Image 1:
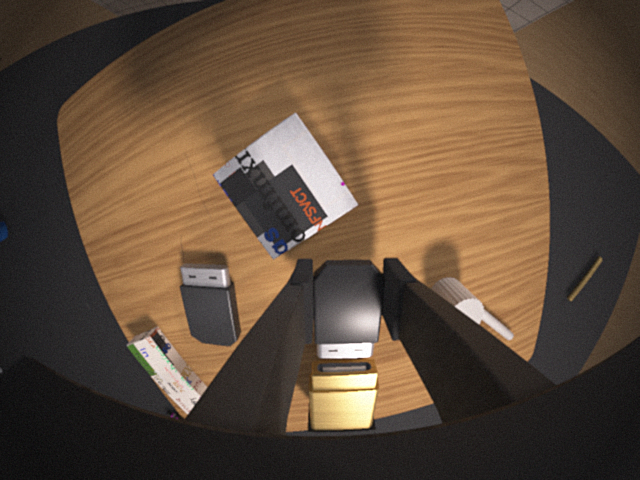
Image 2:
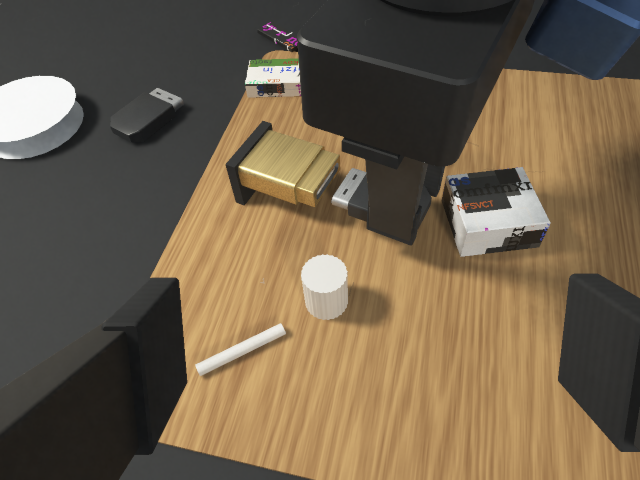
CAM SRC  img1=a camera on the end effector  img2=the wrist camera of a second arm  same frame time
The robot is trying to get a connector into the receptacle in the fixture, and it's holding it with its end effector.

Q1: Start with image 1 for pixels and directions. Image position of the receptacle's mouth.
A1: (344, 367)
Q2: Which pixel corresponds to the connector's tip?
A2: (345, 353)
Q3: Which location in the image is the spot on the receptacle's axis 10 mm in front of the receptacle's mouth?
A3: (345, 352)
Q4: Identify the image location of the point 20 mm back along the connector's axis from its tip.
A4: (346, 320)
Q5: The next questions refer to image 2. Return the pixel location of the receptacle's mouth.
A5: (327, 180)
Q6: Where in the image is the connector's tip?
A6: (342, 185)
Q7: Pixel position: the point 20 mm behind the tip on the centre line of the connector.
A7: (375, 196)
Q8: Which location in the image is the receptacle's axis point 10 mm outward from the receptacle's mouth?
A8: (343, 186)
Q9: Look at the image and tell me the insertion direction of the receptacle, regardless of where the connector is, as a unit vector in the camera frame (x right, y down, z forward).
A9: [-0.89, -0.33, 0.32]
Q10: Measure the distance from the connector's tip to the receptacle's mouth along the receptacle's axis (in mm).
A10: 9.3
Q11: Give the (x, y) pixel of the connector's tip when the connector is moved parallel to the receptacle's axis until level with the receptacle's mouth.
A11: (327, 180)
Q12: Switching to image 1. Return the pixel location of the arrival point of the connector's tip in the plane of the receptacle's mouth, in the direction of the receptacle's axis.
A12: (344, 367)
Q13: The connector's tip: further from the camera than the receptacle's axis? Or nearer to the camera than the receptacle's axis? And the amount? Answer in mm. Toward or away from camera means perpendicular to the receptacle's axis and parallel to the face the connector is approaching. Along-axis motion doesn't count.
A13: 0.1 mm further
